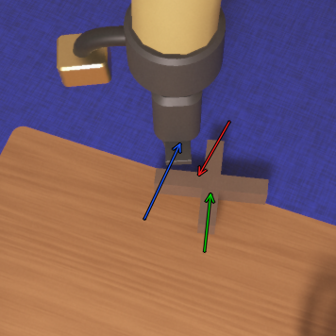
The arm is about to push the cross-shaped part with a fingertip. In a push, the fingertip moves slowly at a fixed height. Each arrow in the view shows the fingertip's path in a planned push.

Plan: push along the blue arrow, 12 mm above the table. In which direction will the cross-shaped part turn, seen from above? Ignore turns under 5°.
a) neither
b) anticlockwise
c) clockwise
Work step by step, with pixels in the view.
The push goes from [144, 218] to [180, 143].
In the view, it goes mostly up.
The center of mass is at [210, 186].
The push's line passes left of the center of mass.
Pushing up, left of the center of mass, turns it clockwise.
Answer: c
